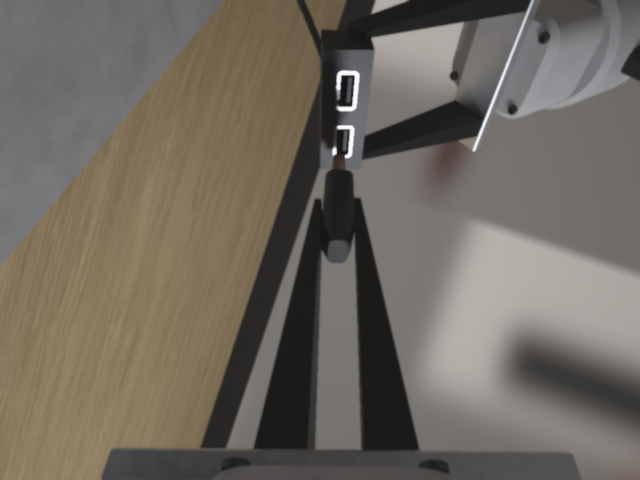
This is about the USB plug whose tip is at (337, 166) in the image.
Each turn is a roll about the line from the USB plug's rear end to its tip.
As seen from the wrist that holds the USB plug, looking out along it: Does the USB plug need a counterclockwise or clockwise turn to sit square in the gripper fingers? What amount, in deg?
7 degrees counterclockwise

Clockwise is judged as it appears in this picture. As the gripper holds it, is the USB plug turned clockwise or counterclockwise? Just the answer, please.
Clockwise

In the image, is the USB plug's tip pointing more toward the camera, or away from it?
Away
